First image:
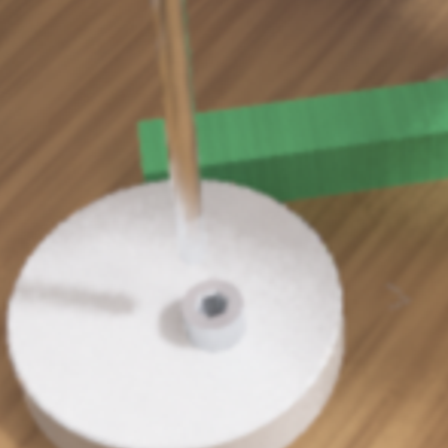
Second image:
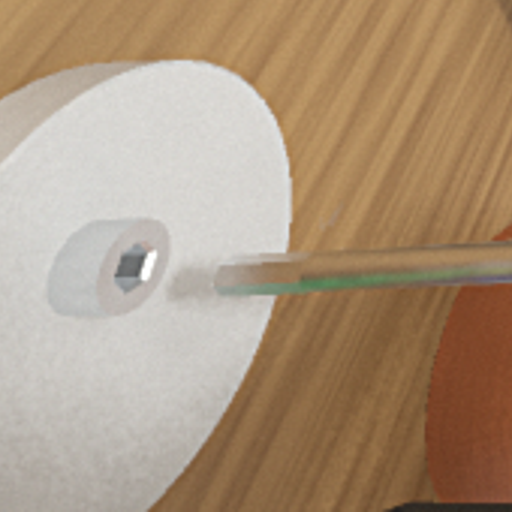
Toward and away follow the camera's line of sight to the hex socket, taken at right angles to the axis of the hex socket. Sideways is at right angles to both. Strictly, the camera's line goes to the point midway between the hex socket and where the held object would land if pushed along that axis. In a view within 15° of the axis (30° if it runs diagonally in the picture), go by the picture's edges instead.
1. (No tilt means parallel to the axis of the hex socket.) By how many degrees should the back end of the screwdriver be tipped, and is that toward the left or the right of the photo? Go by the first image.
2.2°, toward the left.

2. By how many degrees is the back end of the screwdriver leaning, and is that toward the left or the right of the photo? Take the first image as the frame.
2.2°, toward the right.

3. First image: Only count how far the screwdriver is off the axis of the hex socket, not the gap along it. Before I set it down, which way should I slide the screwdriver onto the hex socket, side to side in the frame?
Right

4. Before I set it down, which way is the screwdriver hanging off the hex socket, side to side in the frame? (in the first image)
Left

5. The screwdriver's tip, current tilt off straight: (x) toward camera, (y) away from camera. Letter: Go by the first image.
y

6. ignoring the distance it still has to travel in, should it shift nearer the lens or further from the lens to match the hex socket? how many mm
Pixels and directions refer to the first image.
nearer the lens, 1.6 mm
